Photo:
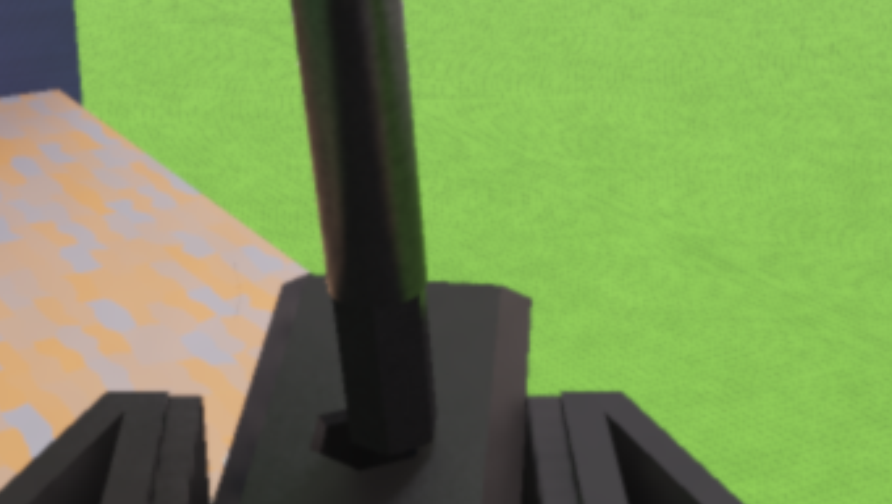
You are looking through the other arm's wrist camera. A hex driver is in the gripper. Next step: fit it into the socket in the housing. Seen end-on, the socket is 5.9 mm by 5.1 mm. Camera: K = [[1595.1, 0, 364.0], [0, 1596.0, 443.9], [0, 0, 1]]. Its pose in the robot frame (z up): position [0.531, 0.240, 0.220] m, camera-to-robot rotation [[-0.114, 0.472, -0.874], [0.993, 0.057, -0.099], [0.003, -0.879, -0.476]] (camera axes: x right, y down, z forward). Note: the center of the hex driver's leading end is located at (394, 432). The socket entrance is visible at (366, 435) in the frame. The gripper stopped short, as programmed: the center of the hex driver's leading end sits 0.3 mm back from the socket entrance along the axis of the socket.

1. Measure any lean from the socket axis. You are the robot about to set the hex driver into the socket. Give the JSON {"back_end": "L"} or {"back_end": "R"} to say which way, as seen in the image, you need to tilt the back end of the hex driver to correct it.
{"back_end": "R"}
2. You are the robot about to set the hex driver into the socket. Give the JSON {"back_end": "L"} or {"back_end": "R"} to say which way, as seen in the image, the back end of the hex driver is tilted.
{"back_end": "L"}
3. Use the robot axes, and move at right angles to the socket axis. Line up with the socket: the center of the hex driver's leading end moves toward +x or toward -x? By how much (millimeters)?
0.0 mm
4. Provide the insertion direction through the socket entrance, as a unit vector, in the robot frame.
[-0.12, -0.01, -0.99]
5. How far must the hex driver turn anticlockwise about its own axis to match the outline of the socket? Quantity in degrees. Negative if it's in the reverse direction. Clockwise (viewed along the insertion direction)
0
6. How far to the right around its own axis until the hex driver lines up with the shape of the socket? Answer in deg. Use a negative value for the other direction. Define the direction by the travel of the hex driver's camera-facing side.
0
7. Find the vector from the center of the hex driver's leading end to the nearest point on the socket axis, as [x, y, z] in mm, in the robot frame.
[0.0, -1.7, 0.0]
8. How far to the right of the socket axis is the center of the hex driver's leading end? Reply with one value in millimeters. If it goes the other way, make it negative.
1.7
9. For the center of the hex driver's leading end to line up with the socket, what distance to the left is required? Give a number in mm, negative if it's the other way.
1.7
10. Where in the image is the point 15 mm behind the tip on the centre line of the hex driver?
(368, 200)
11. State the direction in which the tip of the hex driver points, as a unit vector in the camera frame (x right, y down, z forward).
[0.10, 0.81, 0.57]
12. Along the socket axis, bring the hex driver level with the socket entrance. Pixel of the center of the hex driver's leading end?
(394, 437)
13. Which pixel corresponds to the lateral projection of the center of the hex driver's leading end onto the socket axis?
(366, 431)
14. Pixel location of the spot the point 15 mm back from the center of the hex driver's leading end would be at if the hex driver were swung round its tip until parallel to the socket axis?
(398, 198)
